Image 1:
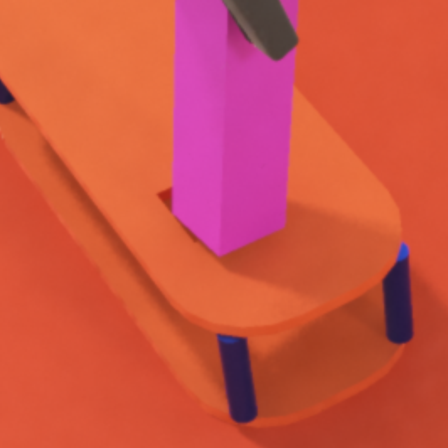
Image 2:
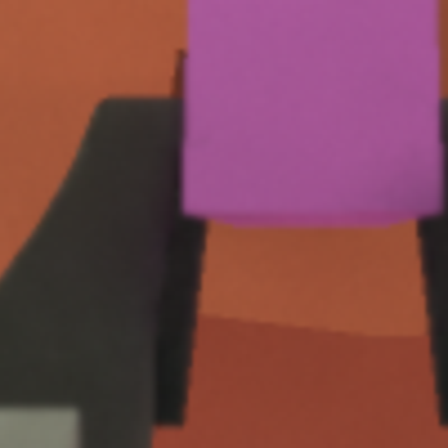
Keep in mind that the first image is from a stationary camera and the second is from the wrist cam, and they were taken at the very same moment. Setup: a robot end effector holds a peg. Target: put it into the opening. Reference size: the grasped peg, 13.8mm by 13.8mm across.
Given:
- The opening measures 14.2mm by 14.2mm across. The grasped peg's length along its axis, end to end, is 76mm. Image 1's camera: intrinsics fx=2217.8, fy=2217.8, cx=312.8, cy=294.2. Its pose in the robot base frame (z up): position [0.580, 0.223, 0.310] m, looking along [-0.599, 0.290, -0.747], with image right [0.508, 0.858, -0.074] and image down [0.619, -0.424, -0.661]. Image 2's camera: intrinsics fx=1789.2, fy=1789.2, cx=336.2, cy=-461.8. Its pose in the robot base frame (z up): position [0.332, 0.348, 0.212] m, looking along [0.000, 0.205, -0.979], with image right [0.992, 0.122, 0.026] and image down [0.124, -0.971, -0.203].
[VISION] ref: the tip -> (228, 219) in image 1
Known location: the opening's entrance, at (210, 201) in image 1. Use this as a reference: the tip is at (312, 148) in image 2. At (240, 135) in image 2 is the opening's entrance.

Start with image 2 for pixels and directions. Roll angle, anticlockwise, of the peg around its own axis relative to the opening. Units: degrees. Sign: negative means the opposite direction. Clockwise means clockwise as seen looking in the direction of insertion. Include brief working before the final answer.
Across its tip, its midline runs from (239, 148) to (385, 147)
Matched to the opening, that would run from (240, 138) to (385, 157)
So it's rolled about 7° anticlockwise
Answer: 7

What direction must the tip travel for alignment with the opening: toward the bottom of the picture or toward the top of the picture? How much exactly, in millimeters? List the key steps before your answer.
Tip at (312, 148), opening at (240, 135)
Gap along the axis ≈ 1.4 mm
Pushed straight in, it lands at (312, 146)
Its miss has a component of 10.9 px toward the bottom of the picture
Scale that way ≈ 10.98 px/mm
Offset = 10.9 / 10.98 = 1.0 mm
Answer: Up, 1.0 mm

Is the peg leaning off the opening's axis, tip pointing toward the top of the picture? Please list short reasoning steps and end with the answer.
Tip at (312, 148)
50 mm back along its center line: (312, 110)
If it were straight, that would be at (321, 244)
The difference has a component of 132.4 px toward the top of the picture
At about 15.48 px/mm, that's 132.4 / 15.48 = 8.6 mm
Its back end leans asin(8.6 / 50) = 10° that way, so its tip points toward the bottom of the picture
Answer: No

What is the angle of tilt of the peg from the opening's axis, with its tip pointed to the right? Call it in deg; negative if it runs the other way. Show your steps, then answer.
Tip at (312, 148)
50 mm back along its center line: (312, 110)
If it were straight, that would be at (321, 244)
The difference has a component of 9.3 px to the left
At about 14.72 px/mm, that's 9.3 / 14.72 = 0.6 mm
Its back end leans asin(0.6 / 50) = 1° that way, so its tip points to the right
Answer: 1
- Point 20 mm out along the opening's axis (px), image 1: (197, 118)
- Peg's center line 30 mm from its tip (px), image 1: (233, 78)
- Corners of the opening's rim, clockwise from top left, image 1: (155, 193), (226, 161), (266, 208), (194, 243)
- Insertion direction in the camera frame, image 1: [0.07, 0.66, 0.75]
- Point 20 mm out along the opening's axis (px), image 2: (234, 164)
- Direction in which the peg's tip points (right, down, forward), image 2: [-0.01, 0.37, 0.93]
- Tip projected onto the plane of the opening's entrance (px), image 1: (229, 225)
